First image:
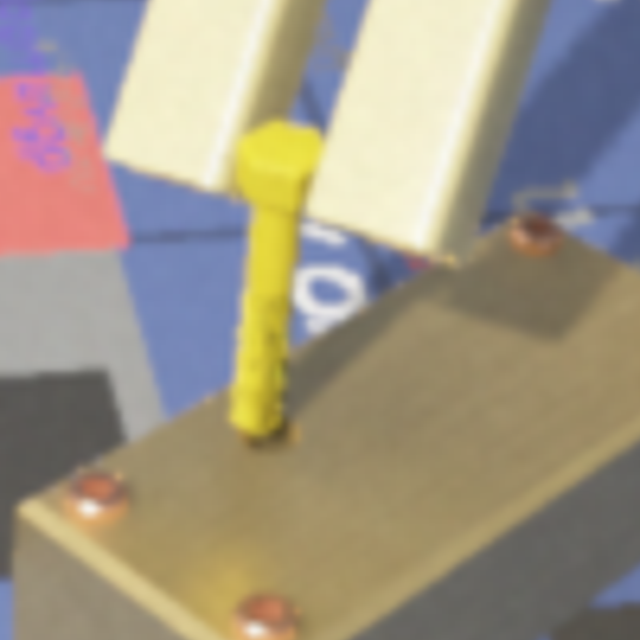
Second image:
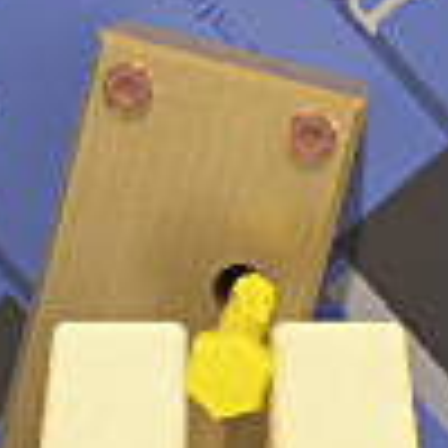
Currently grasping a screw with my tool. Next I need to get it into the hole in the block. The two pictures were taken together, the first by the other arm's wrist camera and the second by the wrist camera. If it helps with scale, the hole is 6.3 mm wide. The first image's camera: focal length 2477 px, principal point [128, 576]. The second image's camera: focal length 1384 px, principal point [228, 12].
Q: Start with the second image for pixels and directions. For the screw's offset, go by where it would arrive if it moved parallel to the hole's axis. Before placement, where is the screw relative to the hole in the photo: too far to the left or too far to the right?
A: It's too far to the right.
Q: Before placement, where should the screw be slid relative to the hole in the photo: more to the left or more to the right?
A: It should be slid more to the left.
